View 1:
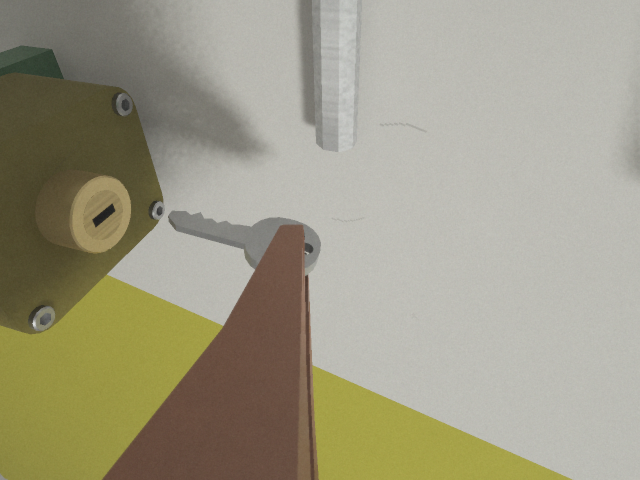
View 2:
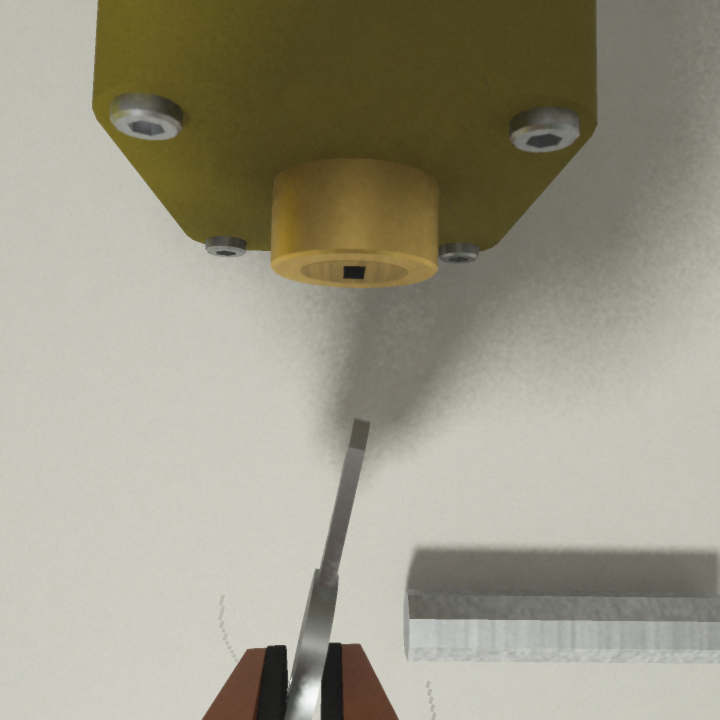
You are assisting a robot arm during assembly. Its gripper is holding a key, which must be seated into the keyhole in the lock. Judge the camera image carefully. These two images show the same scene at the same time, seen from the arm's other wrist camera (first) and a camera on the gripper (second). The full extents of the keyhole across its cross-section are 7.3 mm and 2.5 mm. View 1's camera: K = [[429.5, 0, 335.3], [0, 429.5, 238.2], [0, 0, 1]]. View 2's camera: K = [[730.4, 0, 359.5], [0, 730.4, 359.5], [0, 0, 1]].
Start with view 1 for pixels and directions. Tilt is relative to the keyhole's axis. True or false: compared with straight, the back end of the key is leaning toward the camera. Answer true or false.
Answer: false

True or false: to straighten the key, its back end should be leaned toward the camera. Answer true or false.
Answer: true

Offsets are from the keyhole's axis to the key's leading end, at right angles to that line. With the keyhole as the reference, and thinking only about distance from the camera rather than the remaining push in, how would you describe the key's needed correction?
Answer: Closer to the camera

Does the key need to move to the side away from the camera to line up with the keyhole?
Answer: No

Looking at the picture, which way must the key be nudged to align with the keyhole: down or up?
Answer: Down

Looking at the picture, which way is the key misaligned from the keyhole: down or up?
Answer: Up

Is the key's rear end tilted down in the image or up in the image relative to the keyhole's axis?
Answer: down

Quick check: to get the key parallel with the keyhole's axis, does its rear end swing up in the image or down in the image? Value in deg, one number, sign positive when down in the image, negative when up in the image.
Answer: -3
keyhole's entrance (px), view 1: [104, 215]
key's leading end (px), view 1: [170, 216]
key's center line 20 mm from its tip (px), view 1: [249, 237]
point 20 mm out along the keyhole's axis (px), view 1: [173, 230]
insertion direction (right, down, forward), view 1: [-0.95, -0.20, 0.22]
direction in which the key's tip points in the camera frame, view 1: [-0.96, -0.26, 0.00]
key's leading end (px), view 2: [362, 420]
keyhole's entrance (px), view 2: [354, 272]
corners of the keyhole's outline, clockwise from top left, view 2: [343, 265], [366, 265], [363, 279], [343, 278]
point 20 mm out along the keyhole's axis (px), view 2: [350, 442]
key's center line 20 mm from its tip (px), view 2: [326, 580]
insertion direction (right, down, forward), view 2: [0.02, -1.00, 0.09]
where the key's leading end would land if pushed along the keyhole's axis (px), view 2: [365, 278]
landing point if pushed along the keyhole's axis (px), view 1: [110, 203]

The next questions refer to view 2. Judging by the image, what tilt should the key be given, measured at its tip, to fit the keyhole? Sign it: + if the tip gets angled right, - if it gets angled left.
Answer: -11°

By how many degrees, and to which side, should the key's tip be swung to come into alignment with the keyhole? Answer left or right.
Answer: 11 degrees, left

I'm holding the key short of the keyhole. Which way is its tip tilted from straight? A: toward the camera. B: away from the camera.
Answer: A
